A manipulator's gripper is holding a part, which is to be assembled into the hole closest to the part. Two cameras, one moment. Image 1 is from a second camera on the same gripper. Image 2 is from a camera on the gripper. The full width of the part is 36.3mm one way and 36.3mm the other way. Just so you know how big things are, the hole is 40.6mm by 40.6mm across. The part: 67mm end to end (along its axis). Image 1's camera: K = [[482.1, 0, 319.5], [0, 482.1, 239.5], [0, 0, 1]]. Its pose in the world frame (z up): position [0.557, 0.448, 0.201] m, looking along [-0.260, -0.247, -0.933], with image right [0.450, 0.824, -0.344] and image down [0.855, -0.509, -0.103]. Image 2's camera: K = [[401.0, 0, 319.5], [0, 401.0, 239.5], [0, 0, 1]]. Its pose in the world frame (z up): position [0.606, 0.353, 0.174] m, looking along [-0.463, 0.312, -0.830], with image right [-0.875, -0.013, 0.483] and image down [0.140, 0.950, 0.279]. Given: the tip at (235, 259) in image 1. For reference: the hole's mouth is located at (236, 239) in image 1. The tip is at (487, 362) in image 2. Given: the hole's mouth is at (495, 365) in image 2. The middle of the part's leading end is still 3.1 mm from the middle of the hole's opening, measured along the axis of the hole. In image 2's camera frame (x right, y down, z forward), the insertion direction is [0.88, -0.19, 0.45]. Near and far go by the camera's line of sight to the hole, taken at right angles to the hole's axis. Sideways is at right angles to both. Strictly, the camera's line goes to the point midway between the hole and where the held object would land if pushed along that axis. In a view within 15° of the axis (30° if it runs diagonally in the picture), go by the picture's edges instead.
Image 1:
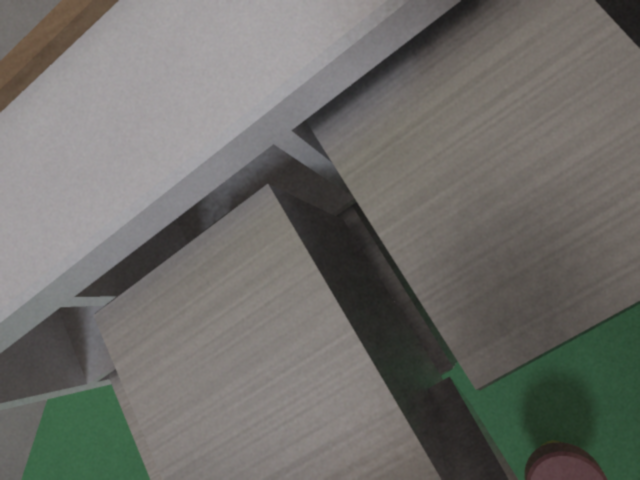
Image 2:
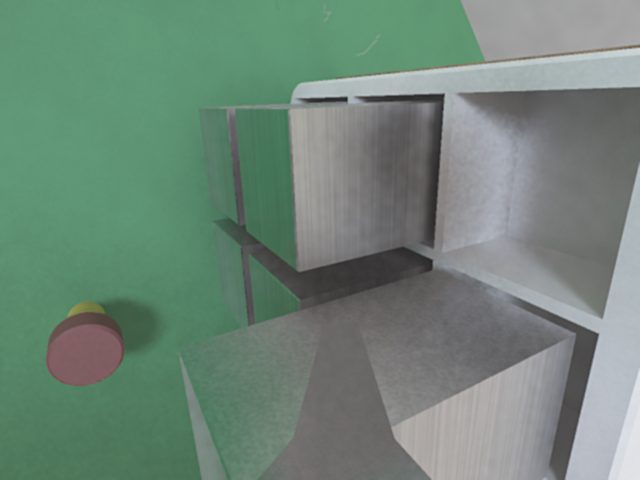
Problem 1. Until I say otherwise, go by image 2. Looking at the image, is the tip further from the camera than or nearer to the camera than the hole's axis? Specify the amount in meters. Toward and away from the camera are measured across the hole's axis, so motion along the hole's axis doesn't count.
nearer, 0.0015 m
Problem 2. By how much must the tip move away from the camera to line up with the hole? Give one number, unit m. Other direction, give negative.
0.0015
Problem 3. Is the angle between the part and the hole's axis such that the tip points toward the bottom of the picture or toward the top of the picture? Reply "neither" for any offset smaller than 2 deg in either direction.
neither
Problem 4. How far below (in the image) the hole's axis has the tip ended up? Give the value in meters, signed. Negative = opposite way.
-0.0014
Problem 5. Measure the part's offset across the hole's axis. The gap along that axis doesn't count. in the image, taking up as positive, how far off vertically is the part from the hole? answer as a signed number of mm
+1.4 mm
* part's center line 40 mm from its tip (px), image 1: (343, 462)
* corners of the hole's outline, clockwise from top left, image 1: (73, 296), (273, 144), (354, 197), (214, 295)
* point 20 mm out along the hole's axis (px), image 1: (286, 333)
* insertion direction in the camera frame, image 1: [-0.49, -0.83, 0.27]
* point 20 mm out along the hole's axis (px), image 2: (435, 394)
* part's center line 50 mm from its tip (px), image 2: (304, 450)
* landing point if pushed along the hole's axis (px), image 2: (496, 358)
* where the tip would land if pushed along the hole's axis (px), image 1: (228, 245)
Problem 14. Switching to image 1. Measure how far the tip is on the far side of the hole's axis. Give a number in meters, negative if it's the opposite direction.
0.0009
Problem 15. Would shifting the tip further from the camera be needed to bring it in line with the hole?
no
